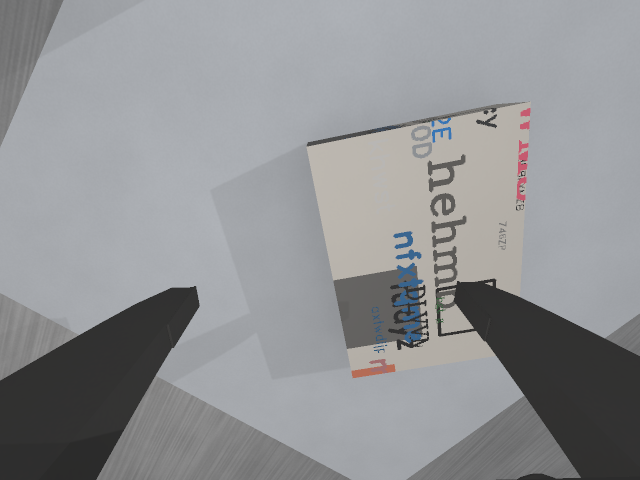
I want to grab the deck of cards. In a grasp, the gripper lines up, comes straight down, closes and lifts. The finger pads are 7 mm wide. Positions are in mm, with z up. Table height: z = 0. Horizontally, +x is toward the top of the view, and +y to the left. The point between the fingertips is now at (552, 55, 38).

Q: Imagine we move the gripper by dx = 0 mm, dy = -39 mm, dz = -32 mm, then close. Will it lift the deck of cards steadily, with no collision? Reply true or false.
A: true

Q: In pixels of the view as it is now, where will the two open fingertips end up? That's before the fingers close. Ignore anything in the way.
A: (322, 253) and (518, 249)

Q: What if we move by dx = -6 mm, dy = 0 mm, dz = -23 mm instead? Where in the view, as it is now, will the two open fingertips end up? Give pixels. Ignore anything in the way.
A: (221, 277) and (427, 273)
